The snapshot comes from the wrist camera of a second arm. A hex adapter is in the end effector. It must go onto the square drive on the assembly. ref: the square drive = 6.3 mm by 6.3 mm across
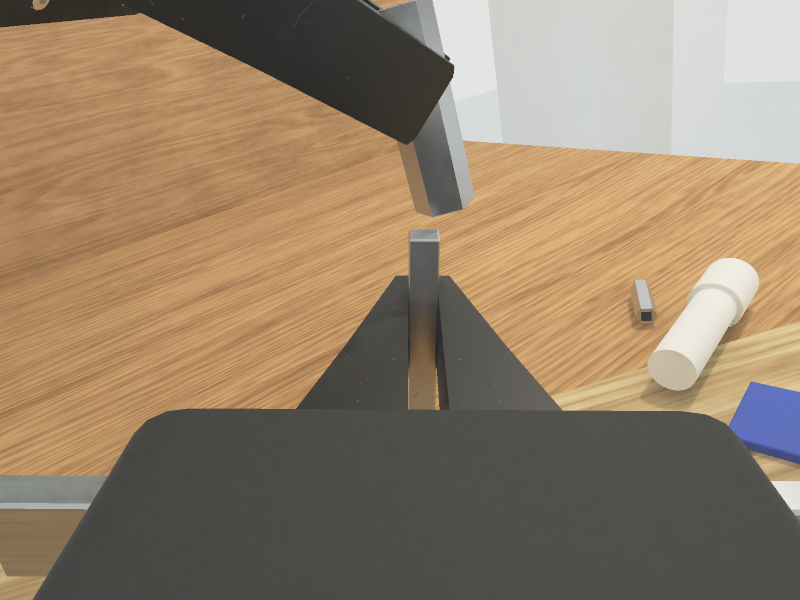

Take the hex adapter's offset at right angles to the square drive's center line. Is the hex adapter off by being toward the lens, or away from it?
Away from the lens, 13 mm.
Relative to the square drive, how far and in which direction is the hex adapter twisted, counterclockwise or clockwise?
It's twisted 32° counterclockwise.
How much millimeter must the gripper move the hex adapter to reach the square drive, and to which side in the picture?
4 mm to the left
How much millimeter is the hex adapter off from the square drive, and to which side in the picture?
4 mm to the right
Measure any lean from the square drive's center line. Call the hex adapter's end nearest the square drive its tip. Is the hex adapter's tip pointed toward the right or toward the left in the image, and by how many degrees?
Toward the right, 15°
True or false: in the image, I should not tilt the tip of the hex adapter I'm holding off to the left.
False
